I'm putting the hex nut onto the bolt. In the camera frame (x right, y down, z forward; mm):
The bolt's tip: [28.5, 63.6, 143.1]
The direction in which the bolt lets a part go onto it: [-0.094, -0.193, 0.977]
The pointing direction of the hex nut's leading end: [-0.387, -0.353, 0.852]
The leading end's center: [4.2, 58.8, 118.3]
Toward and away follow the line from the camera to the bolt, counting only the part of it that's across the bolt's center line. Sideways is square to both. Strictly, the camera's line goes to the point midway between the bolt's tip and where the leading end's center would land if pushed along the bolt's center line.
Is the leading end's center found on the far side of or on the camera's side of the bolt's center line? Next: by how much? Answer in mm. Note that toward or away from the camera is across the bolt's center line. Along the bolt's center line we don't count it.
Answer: camera's side, 17.1 mm

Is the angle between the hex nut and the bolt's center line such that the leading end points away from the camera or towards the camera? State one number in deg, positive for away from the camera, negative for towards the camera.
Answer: -16

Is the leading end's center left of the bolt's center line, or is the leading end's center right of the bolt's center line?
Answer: left

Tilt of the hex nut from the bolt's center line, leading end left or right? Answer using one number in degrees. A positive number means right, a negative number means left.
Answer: -13
